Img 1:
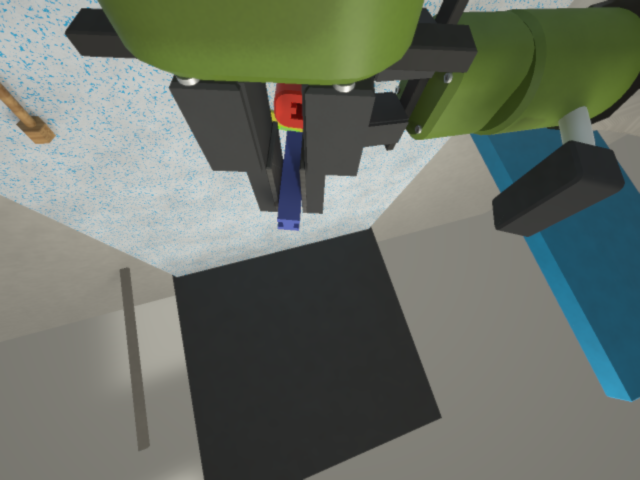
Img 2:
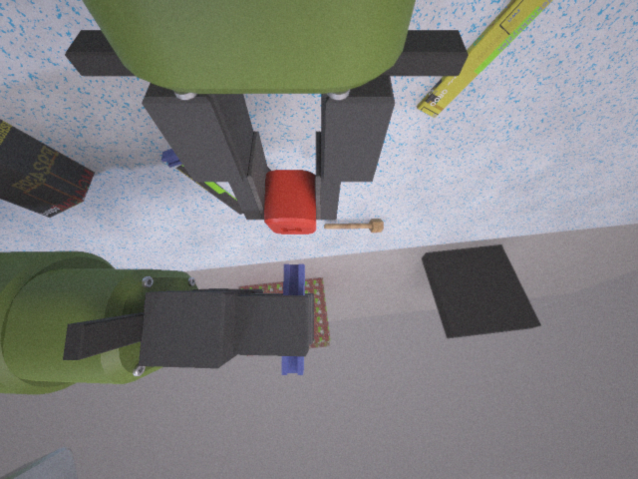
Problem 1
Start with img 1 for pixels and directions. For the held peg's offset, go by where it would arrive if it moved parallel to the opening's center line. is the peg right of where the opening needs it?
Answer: no

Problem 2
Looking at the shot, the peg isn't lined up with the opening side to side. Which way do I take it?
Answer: Right

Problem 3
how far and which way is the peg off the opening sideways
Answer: 1 mm left

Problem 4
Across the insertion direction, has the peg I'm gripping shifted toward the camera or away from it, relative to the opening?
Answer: It has shifted away from the camera.

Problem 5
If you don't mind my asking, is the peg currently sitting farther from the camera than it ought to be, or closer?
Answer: farther

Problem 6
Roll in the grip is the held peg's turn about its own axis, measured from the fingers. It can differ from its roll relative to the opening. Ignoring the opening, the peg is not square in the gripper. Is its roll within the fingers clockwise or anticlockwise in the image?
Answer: Clockwise
